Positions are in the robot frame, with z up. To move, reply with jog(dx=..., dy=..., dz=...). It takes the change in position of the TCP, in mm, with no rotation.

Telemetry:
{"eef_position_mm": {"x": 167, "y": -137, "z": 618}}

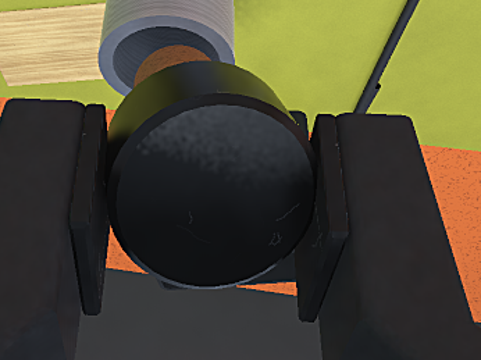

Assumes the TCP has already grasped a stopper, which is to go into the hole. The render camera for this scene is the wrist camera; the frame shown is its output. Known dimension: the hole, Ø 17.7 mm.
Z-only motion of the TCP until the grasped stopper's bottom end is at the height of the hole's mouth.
jog(dx=0, dy=0, dz=-5)
